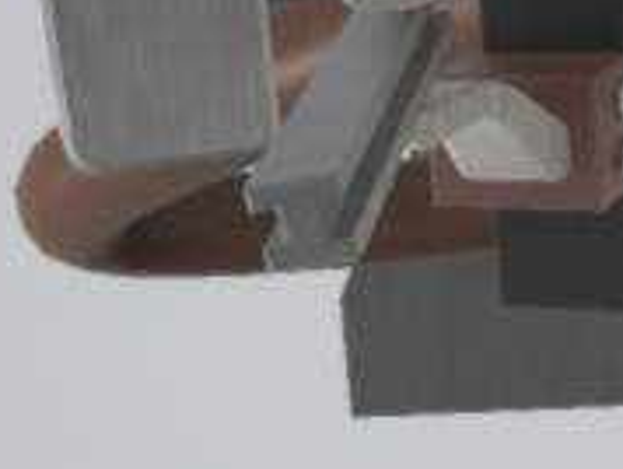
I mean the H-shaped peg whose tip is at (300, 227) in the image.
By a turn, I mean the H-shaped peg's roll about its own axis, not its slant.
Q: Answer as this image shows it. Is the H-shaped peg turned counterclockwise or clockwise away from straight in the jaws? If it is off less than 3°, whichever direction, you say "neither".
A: counterclockwise
